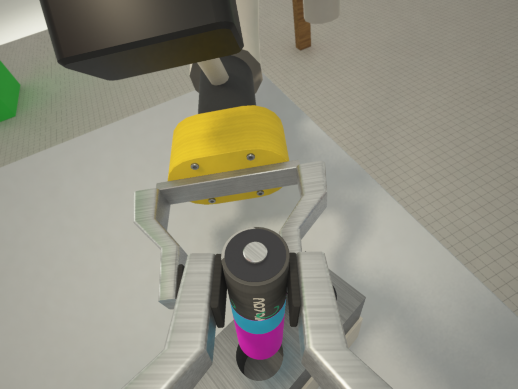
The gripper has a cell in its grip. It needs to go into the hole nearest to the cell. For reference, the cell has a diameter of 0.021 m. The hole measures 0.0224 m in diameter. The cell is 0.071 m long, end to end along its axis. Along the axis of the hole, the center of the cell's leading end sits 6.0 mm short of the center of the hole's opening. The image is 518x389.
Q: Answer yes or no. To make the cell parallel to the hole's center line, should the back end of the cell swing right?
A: No
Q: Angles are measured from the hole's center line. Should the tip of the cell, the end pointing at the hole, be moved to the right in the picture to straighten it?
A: Yes
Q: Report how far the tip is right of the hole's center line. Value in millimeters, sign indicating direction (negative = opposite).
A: 2.9
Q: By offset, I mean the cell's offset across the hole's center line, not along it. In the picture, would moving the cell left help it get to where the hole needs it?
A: Yes
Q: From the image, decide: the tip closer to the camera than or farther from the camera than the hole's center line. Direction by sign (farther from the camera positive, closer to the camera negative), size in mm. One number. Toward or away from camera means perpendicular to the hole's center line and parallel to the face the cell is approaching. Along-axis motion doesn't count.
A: 5.5
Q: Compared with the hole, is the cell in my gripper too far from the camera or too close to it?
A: It's too far from the camera.
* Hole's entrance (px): (259, 353)
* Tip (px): (260, 335)
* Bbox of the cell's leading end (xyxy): [238, 313, 282, 359]
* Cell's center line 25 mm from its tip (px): (258, 313)
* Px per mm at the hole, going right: 2.2
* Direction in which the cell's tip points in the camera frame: [0.02, 0.69, 0.73]
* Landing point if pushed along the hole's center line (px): (261, 339)
